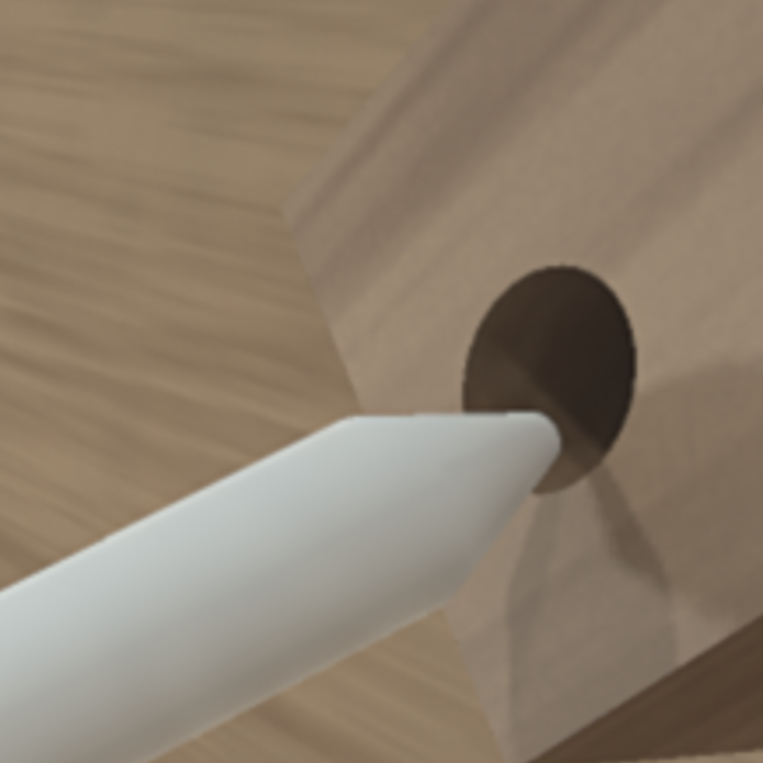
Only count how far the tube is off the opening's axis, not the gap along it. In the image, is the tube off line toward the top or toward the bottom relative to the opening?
Toward the bottom
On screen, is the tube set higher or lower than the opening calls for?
lower
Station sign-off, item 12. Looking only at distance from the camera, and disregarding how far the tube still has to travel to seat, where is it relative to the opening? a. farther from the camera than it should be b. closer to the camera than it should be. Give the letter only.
b
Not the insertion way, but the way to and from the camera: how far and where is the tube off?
2.3 mm too close to the camera
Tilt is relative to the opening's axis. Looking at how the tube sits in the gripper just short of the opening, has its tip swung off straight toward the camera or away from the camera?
Its tip has swung 2° toward the camera.
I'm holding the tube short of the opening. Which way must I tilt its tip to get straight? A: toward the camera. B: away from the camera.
B
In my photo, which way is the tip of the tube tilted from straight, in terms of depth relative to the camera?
Toward the camera
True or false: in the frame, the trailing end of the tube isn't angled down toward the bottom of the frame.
False
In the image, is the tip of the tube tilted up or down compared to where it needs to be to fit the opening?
up
